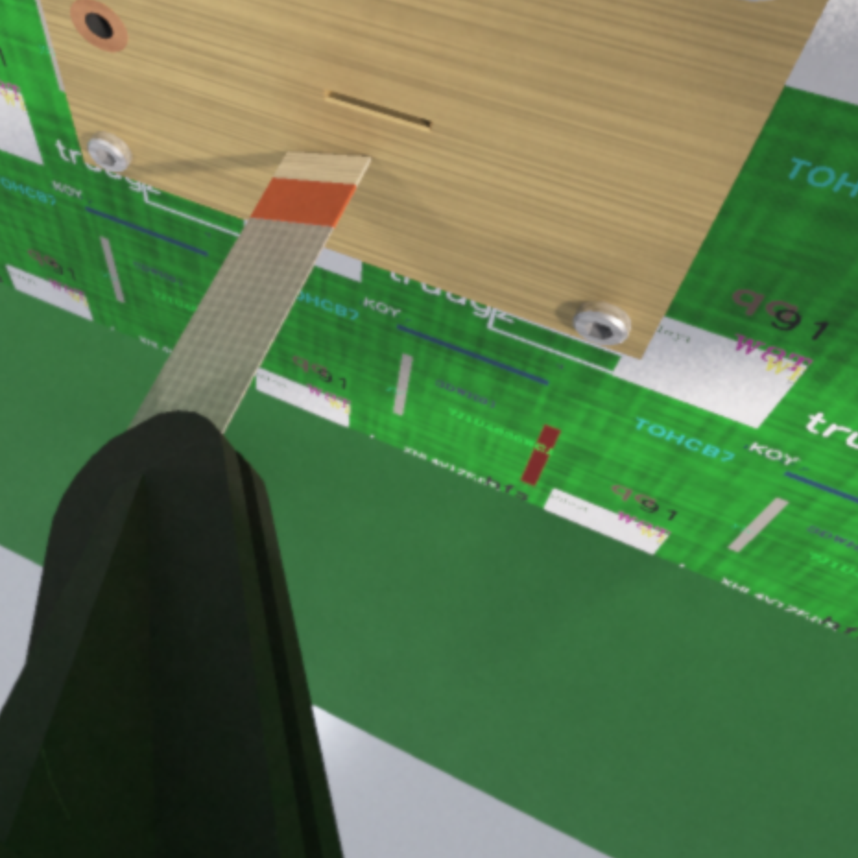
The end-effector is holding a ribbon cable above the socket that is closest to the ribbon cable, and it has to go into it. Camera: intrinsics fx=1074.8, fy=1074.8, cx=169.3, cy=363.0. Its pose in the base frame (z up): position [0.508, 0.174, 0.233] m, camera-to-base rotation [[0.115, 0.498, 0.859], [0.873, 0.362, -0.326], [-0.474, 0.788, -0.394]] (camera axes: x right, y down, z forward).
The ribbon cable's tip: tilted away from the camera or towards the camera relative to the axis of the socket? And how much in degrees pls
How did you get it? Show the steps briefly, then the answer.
If it were straight, the ribbon cable would be seen about 53° from end-on
It's seen about 55° from end-on
Its tail end leans 55 - 53 = 2° away from the camera, so its tip points towards the camera
So: towards, 2 deg
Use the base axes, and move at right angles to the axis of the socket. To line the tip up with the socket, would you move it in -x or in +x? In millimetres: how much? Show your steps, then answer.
Move right ≈ 2.1 mm, along [0.31, 0.95, 0.00]
Move away from the camera ≈ -10.4 mm, along [0.95, -0.31, 0.00]
x: 2.1 × 0.31 + -10.4 × 0.95 = -9.2 mm
So: -x, 9.2 mm
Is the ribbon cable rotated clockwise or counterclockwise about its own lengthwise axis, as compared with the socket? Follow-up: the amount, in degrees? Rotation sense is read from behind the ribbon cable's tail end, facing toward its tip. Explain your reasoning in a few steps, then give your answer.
Across its tip, its midline runs from (288, 153) to (370, 158)
Matched to the socket, that would run from (284, 141) to (373, 170)
So it's rolled about 20° counterclockwise
So: counterclockwise, 20 deg
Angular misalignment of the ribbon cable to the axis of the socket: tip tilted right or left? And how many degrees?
left, 1 deg
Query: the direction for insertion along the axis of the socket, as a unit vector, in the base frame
[0.00, 0.00, -1.00]
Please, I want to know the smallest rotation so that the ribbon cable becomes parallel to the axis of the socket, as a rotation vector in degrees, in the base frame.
[0, -2, 0]
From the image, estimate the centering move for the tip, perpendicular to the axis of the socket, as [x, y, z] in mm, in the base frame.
[-9.2, 5.3, 0.0]
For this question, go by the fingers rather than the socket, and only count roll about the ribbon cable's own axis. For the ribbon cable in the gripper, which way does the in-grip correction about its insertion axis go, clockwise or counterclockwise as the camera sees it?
counterclockwise
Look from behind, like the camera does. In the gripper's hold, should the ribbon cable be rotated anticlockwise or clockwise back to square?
It should be rotated anticlockwise by 14 degrees.
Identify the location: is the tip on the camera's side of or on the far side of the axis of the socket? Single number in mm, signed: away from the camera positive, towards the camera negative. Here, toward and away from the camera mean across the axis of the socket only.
+10.4
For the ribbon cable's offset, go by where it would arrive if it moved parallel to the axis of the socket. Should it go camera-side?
Yes.
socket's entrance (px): (377, 110)
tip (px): (328, 155)
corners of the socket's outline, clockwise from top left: (326, 91), (429, 122), (428, 129), (326, 98)
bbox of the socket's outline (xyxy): [326, 91, 429, 129]
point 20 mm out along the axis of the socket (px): (294, 254)
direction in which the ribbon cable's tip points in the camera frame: [0.47, -0.81, 0.36]
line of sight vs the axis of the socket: 50 deg
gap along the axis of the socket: 0.2 mm
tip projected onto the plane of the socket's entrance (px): (329, 154)
